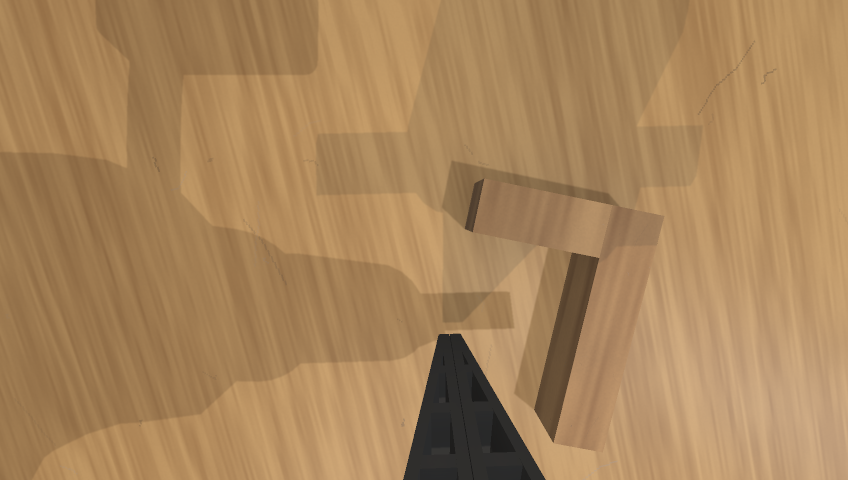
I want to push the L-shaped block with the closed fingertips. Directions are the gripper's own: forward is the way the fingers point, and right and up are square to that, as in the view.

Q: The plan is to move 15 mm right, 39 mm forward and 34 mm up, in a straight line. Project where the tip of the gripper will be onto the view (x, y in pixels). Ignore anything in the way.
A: (476, 215)

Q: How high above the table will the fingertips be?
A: -15 mm

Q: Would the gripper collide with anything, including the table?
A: Yes.

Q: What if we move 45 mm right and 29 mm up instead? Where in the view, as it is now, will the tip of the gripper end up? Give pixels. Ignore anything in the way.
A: (593, 268)

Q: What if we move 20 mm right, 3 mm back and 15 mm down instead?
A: (506, 382)
